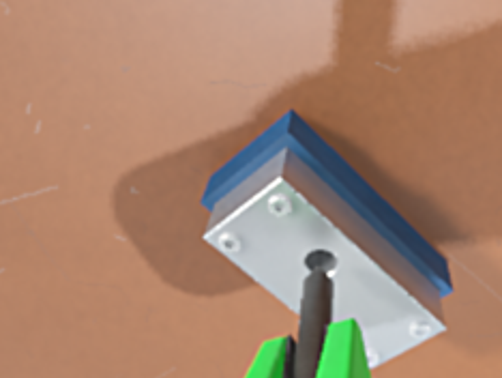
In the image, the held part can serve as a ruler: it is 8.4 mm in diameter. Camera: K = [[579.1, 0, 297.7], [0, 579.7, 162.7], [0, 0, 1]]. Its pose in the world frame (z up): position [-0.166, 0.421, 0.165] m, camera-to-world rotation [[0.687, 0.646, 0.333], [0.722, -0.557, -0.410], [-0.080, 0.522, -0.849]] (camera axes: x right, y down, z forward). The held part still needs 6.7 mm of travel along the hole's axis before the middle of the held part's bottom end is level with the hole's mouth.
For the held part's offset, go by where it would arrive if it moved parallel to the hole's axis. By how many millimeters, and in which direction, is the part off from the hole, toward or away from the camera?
4 mm toward the camera

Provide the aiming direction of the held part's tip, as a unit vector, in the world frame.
[-0.09, 0.09, -0.99]

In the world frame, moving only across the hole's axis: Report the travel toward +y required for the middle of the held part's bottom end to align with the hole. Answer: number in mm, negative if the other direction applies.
-2

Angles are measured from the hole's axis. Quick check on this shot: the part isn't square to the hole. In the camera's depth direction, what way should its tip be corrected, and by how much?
Away from the camera, 7°

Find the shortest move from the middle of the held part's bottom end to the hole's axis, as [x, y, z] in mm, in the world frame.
[2.8, -2.5, 0.0]

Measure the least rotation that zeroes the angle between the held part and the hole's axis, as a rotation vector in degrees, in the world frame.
[-5, -5, 0]

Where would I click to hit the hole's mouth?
[320, 263]

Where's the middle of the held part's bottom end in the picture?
[319, 269]

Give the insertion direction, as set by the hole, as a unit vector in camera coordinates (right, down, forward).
[0.08, -0.52, 0.85]

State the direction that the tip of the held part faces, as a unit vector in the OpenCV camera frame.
[0.08, -0.62, 0.78]

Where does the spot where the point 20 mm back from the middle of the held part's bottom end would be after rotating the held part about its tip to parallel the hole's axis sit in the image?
[315, 326]

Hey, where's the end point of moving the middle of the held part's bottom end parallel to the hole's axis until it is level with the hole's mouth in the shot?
[320, 252]
